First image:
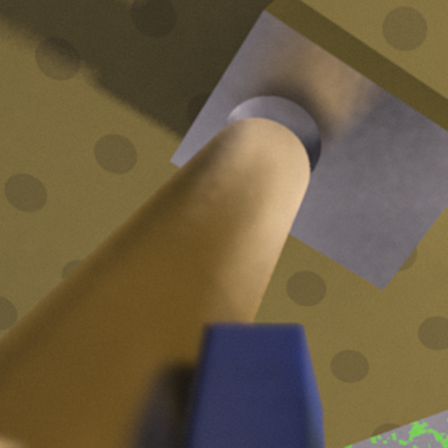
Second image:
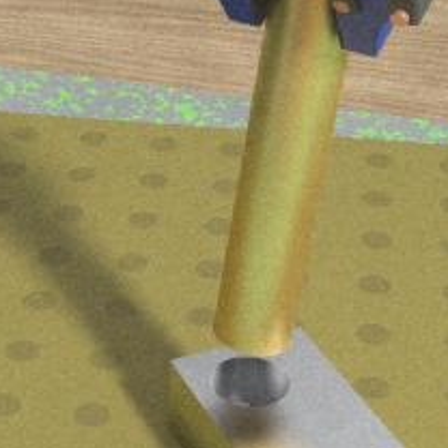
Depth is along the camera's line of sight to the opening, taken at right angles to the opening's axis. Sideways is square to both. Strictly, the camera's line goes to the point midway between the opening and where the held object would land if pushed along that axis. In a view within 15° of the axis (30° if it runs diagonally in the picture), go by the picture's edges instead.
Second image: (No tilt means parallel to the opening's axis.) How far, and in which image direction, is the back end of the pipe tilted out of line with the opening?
6.4° to the right
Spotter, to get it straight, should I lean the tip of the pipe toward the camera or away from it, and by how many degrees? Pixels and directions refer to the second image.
Away from the camera, 5.6°
